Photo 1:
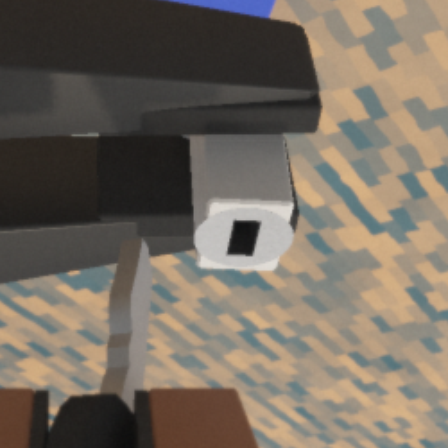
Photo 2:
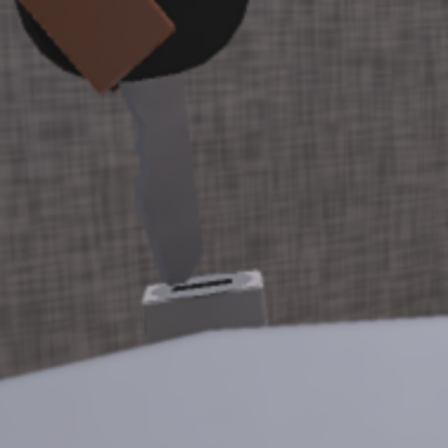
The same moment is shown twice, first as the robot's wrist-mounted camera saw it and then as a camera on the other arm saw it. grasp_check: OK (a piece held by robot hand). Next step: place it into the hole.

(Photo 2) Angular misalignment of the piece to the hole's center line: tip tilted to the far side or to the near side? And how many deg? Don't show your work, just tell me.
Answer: Far side, 5°
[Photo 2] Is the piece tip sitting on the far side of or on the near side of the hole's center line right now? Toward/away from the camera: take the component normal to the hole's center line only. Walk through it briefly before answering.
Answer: Photo 2: tip at (174, 281), hole at (201, 285)
Photo 1: tip at (135, 244), hole at (243, 238)
Let g be the gap along the axis, d the offset away from photo 2's camera, and s the offset to the right in photo 2
s ≈ -3.2 mm
In photo 2 it looks 0.9 mm out along the axis: 0.98 g + 0.18 d = 0.9
In photo 1 it looks -13.6 mm across the axis (right is positive): 0.99 d - 0.14 s = -13.6
Solving: g = 3.5 mm, d = -14.2 mm
So: Near side
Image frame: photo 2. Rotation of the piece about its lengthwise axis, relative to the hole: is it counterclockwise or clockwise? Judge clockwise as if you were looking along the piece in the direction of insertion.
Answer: Counterclockwise
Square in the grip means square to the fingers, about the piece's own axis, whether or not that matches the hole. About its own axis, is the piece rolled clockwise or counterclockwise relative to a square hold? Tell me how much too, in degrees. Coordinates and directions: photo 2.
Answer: Counterclockwise, 21°
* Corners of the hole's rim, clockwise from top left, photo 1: (233, 219), (261, 220), (252, 255), (226, 254)
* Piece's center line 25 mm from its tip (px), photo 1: (115, 434)
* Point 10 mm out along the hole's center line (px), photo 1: (249, 304)
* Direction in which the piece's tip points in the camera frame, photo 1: [0.11, -0.71, 0.70]
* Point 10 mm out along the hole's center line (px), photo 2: (190, 205)
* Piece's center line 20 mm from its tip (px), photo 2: (151, 103)
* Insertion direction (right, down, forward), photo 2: [0.15, 0.95, 0.26]
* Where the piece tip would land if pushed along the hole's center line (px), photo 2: (178, 311)
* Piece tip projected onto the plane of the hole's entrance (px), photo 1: (135, 222)
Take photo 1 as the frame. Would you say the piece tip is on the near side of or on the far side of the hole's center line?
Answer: Near side
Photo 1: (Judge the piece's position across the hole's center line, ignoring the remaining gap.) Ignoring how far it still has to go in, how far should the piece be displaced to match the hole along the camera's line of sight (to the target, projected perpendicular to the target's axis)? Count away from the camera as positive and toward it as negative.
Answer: +4.2 mm
